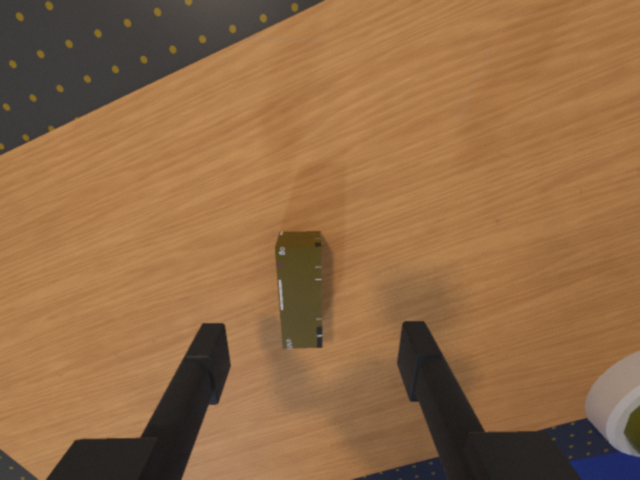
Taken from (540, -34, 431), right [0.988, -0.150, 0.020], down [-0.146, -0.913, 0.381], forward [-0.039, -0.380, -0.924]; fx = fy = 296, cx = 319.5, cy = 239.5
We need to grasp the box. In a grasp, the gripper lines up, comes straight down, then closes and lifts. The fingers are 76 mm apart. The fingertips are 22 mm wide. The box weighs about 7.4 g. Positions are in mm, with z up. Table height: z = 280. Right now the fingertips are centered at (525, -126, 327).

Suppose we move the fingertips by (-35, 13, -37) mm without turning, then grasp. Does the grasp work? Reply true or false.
false

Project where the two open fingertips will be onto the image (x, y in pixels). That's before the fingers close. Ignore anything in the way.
(177, 287) and (316, 287)
